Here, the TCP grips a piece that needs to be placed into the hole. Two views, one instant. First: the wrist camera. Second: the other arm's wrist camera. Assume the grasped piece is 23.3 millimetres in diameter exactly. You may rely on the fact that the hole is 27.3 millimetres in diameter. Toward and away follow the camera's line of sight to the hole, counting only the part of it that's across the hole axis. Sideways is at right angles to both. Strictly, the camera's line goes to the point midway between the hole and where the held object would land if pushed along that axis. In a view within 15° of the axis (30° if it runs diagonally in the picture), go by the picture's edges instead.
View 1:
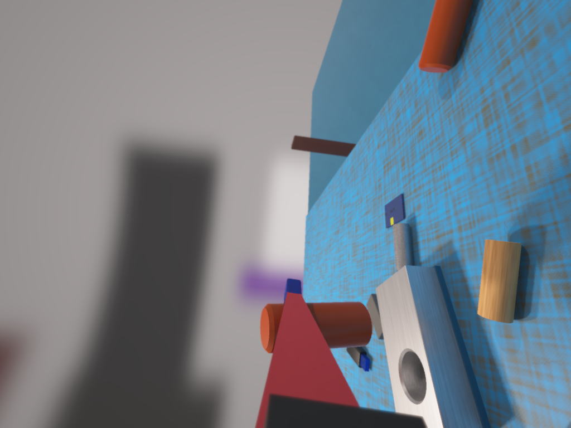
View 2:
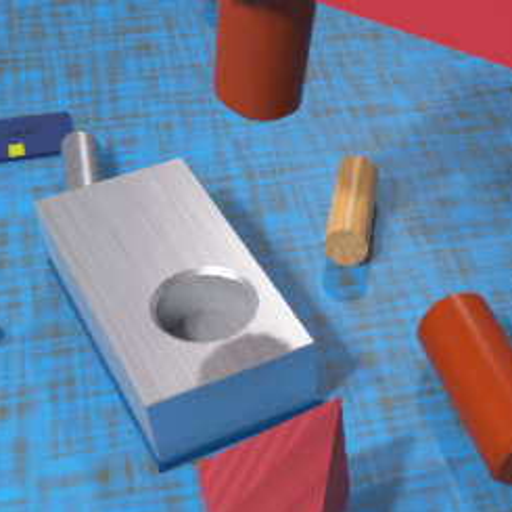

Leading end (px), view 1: [362, 323]
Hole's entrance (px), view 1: [411, 375]
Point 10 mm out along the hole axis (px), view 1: [396, 374]
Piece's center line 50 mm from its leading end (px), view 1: [277, 327]
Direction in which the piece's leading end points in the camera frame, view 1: [0.95, 0.07, 0.30]
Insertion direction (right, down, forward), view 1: [0.99, 0.11, 0.12]
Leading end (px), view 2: [257, 97]
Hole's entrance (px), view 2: [204, 303]
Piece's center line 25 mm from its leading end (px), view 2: [267, 5]
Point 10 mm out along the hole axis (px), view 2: [199, 275]
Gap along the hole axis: 40.7 mm
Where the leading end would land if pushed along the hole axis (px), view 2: [267, 225]
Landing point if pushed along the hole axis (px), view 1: [429, 327]

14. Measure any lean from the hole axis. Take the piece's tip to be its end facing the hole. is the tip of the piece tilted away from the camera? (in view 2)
yes

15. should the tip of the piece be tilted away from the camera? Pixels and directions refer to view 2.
no

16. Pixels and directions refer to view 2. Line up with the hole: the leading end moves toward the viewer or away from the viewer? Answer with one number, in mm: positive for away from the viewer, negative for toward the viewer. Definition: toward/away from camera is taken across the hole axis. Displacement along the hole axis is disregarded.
-31.0

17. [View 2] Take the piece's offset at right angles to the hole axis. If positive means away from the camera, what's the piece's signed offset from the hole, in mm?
+31.0 mm

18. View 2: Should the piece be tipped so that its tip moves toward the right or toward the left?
Its tip should move toward the right.

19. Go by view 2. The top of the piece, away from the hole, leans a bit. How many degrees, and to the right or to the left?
10° to the right
